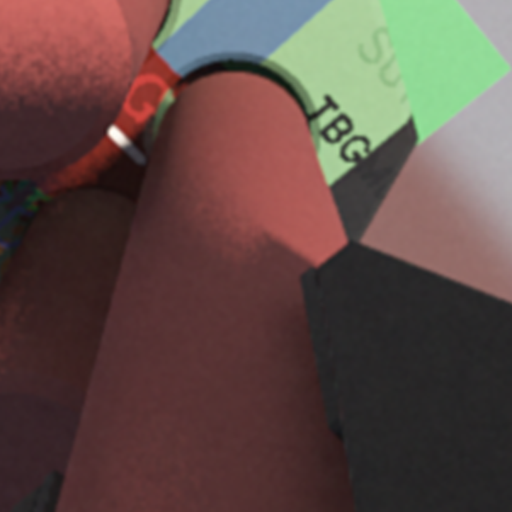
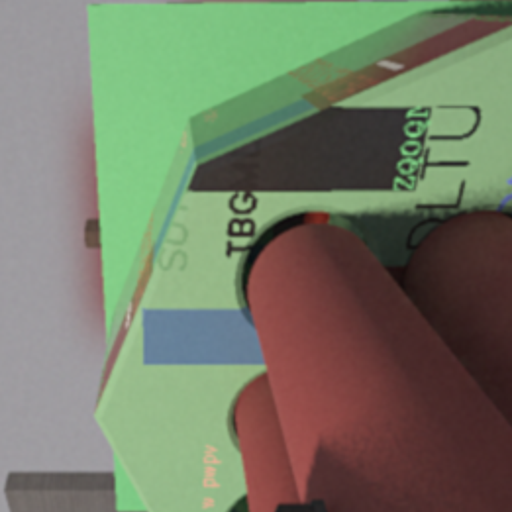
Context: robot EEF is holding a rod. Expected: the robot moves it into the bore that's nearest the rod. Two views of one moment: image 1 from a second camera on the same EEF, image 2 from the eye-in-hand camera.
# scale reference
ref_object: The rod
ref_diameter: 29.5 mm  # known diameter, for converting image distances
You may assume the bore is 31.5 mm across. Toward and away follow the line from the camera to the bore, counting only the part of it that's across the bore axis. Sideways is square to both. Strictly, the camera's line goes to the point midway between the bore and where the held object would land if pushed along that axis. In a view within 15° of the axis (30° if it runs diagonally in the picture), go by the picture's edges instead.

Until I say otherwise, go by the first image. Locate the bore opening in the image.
(232,139)
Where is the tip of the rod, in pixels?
(232,145)
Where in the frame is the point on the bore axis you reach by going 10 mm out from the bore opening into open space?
(232,155)
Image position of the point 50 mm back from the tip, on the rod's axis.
(236,258)
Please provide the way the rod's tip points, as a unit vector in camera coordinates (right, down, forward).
[0.02, -0.36, 0.93]
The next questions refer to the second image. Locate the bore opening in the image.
(307,279)
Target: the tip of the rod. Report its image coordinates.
(309,284)
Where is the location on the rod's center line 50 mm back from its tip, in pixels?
(361,388)
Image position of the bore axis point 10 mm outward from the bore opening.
(314,295)
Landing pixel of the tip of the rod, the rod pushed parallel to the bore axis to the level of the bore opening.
(307,279)
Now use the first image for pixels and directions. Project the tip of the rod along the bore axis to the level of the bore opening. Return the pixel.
(232,139)
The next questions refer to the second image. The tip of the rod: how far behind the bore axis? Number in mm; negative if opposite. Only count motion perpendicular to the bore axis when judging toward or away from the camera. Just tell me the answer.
-0.1
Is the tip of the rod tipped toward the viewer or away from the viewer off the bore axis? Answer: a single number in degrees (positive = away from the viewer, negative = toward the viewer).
0
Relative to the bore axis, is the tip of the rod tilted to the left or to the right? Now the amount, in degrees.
0°
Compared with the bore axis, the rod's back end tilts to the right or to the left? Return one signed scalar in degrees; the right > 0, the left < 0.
0
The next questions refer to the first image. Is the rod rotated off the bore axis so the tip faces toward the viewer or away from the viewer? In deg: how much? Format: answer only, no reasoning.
0°
